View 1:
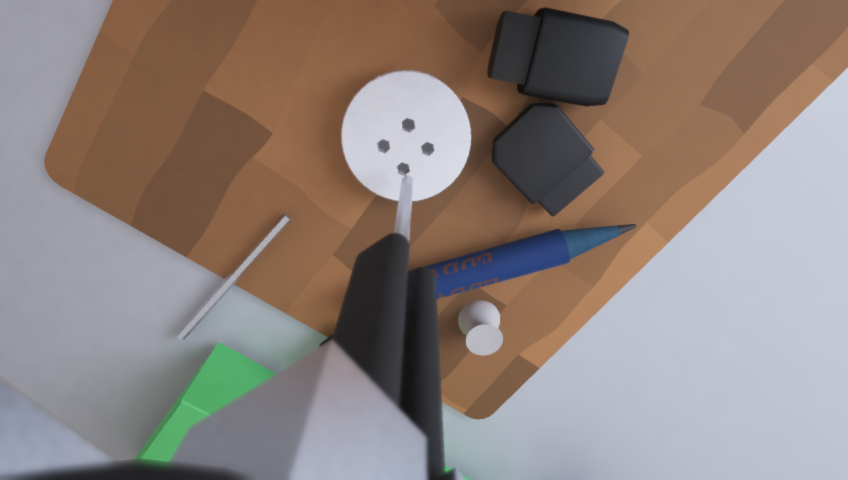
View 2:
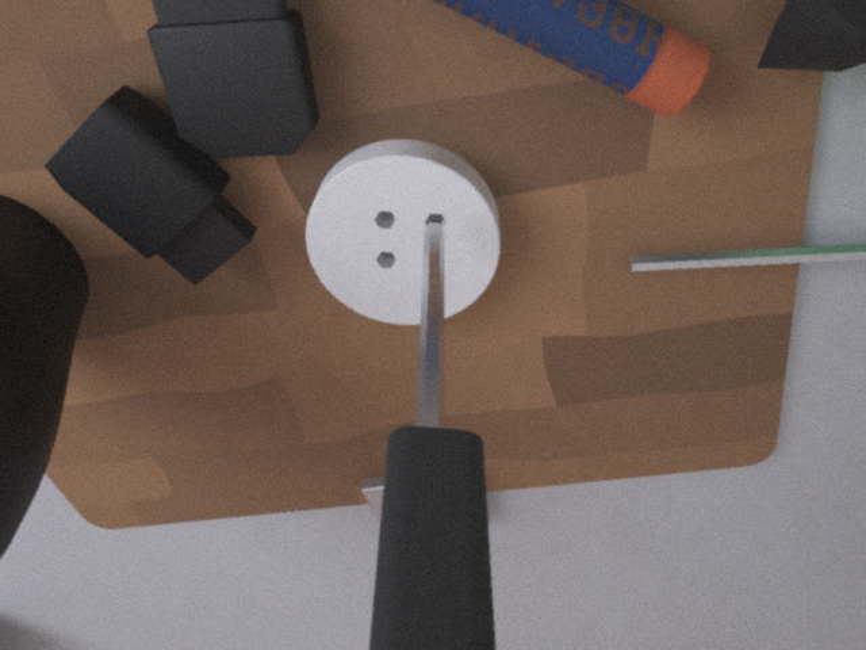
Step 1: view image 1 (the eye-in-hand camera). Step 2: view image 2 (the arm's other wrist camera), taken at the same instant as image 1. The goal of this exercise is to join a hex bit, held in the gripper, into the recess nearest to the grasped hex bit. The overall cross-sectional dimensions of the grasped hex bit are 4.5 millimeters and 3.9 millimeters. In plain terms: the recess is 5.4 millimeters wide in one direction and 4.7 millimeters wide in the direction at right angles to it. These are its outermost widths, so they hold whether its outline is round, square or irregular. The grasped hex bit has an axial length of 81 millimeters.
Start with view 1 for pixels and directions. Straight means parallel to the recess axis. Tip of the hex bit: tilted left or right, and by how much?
Right by 2°
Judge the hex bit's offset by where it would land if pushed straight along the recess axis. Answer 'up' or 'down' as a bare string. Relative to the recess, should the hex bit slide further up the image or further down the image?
up
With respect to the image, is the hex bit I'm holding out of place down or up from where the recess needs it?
down
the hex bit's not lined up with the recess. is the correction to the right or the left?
to the left
